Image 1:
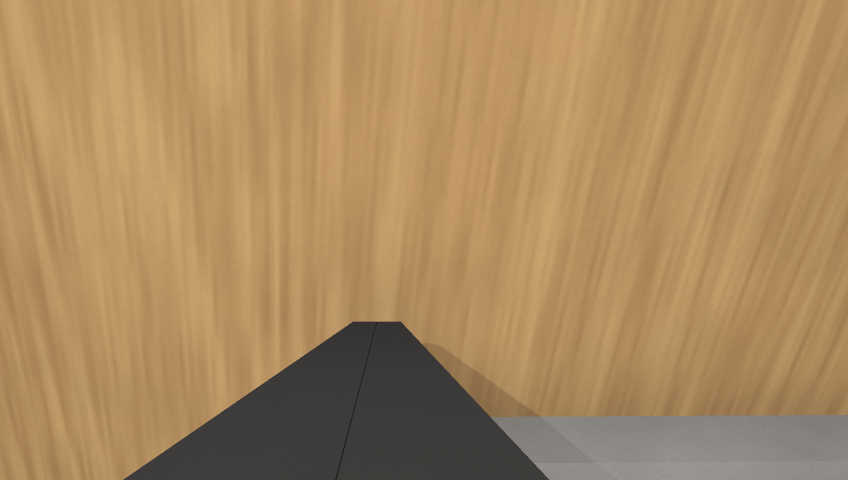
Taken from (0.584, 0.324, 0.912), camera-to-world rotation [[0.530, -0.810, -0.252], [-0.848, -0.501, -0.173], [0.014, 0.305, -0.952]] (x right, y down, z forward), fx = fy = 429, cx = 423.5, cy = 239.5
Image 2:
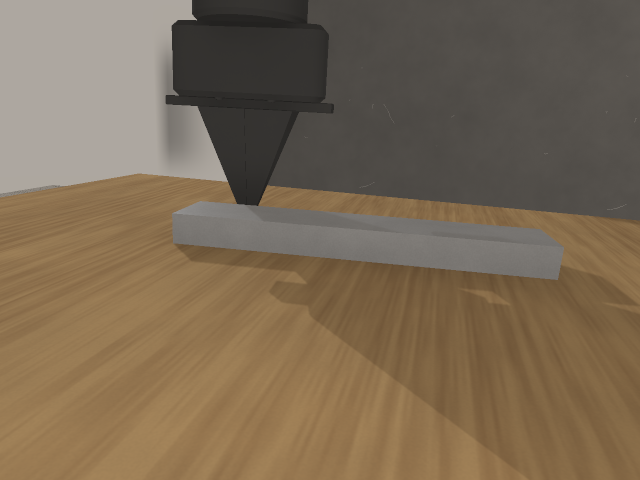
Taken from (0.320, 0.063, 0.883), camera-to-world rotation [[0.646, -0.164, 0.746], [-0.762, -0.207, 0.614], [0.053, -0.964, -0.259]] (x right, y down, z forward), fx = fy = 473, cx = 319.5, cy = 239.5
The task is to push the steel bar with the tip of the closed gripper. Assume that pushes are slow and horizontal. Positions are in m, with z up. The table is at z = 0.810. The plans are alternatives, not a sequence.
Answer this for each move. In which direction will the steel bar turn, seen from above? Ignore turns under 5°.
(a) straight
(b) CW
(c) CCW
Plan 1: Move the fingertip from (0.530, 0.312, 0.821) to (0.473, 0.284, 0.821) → c
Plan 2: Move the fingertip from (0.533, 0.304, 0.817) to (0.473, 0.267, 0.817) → c
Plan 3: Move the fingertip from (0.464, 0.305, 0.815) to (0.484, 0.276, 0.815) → a
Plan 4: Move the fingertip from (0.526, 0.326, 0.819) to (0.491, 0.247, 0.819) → c
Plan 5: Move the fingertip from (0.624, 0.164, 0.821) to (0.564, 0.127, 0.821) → b
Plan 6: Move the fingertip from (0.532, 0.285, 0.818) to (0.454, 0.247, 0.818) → c
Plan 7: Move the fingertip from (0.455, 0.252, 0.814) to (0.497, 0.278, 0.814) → b
